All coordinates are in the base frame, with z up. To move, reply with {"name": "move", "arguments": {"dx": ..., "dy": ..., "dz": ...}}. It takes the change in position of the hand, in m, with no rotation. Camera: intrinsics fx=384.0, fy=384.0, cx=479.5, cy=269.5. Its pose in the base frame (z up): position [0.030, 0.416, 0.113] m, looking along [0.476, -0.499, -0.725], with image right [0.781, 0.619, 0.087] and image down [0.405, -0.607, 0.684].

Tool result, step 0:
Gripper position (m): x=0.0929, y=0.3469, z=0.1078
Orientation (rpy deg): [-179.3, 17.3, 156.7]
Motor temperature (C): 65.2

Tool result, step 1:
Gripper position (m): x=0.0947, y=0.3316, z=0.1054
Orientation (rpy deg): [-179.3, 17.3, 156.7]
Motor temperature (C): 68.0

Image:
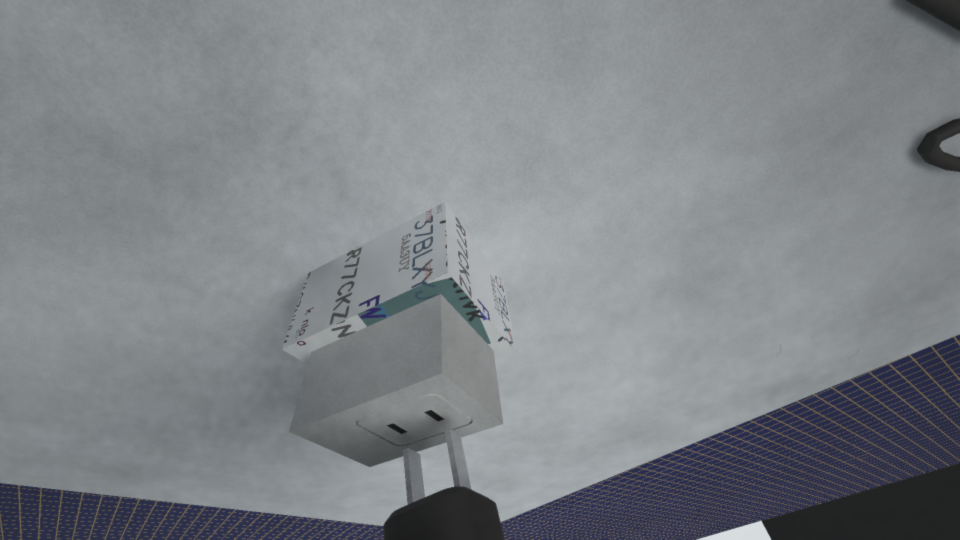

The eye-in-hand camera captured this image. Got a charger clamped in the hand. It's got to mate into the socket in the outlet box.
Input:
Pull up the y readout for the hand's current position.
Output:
0.3316
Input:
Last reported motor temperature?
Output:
68.0 C
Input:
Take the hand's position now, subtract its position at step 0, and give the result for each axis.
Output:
x=0.0018, y=-0.0153, z=-0.0024
